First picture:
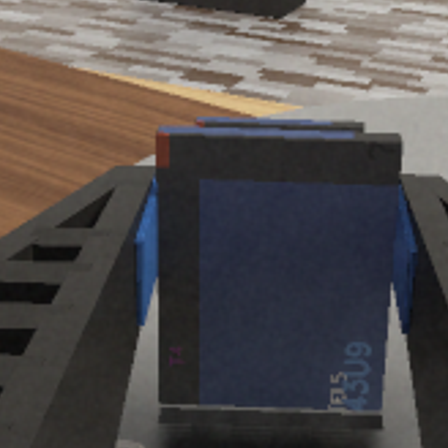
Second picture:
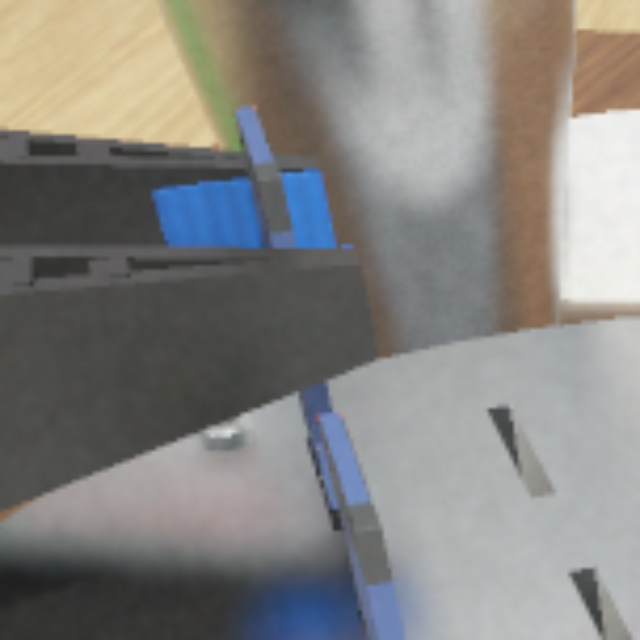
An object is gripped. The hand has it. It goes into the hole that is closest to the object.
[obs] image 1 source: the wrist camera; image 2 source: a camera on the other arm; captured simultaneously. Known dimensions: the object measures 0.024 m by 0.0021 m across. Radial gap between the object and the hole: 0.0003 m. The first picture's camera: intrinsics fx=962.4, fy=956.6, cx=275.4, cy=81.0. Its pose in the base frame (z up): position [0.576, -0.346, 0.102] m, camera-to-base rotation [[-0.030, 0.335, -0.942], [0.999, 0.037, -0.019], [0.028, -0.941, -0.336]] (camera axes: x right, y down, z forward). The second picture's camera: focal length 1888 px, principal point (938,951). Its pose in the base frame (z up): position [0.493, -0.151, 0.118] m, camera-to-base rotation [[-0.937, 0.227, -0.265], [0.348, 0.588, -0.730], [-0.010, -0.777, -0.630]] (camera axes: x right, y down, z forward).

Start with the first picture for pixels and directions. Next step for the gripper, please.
It's lined up and straight, so push it straight in.
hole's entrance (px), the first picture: (270,418)
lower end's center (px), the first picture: (270,402)
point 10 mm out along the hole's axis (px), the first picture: (273,341)
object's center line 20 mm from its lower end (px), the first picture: (275,240)
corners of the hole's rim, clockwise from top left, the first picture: (160,407), (381,414), (383,430), (157,423)
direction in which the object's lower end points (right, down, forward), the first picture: [-0.03, 0.94, 0.33]
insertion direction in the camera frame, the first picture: [-0.03, 0.94, 0.34]
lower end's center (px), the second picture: (327,461)
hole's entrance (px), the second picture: (331,480)
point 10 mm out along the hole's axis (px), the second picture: (310,388)
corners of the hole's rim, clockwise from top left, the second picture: (305,437), (329,433), (360,527), (334,531)
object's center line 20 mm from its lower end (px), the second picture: (284,269)
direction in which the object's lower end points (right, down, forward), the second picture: [0.01, 0.78, 0.63]
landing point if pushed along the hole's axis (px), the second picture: (332,479)
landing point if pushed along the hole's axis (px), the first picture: (269,418)
